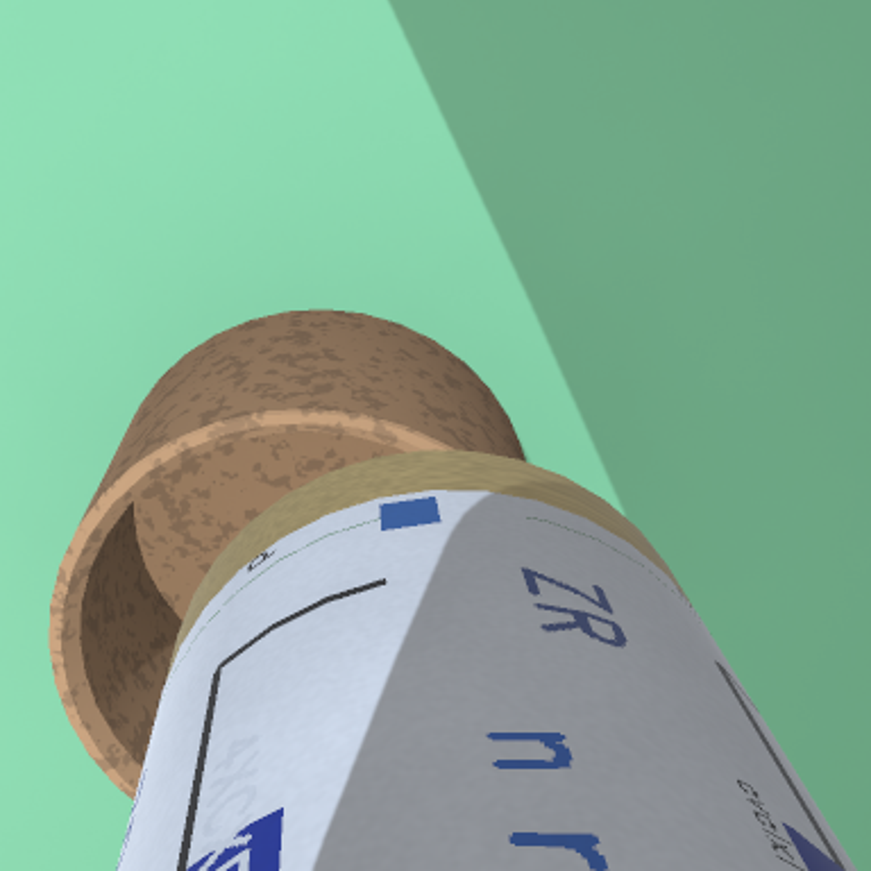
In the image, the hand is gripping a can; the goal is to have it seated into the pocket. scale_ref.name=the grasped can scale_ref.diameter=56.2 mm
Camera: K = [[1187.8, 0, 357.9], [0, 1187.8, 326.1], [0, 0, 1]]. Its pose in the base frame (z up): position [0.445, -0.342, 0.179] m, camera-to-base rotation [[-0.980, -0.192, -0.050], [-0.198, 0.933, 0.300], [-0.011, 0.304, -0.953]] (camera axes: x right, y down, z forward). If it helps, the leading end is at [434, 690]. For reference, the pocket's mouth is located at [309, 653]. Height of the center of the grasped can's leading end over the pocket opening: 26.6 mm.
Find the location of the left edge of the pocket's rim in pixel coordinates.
[77, 650]

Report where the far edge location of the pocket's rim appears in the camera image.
[310, 844]

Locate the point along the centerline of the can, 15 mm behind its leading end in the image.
[447, 775]

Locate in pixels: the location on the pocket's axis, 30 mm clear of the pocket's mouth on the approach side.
[295, 810]

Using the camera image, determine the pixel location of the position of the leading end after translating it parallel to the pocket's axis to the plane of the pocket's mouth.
[424, 567]

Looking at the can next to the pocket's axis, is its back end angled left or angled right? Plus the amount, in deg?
right, 1.7 degrees

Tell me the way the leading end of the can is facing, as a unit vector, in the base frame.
[0.02, 0.07, -1.00]

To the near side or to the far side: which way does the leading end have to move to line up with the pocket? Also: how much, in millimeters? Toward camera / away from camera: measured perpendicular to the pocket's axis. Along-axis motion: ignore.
far side, 12.9 mm

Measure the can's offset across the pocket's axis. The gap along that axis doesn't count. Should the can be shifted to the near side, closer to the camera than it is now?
No

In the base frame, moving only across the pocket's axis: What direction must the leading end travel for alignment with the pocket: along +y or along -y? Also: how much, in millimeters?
+y, 15.5 mm

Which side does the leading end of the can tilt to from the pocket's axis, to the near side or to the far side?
far side

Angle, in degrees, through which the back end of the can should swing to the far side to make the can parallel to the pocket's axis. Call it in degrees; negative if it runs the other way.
3.6

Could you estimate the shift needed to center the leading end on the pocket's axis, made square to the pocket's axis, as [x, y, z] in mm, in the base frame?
[12.1, 15.5, 0.0]

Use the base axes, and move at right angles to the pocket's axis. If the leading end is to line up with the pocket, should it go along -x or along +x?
+x
